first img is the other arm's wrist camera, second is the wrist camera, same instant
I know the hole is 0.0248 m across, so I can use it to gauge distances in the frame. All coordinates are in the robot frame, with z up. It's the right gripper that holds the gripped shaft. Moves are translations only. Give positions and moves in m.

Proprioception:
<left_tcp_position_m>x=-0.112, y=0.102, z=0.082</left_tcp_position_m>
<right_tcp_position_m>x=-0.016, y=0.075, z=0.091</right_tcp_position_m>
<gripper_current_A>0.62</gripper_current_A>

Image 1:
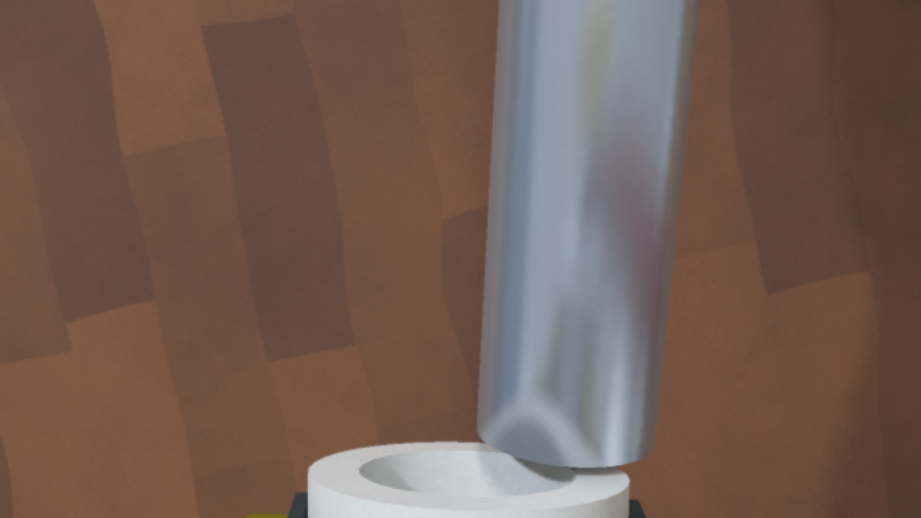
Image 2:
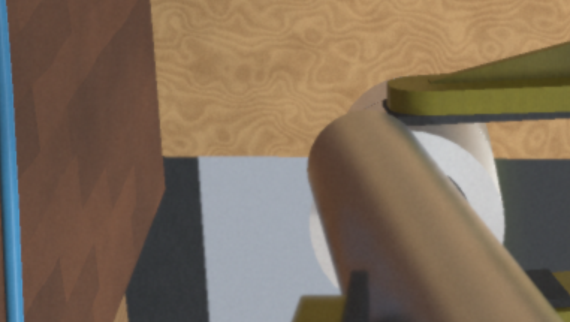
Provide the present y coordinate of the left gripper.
0.102
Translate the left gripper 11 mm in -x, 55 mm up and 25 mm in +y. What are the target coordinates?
x=-0.123, y=0.127, z=0.137
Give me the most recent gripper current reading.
0.62 A
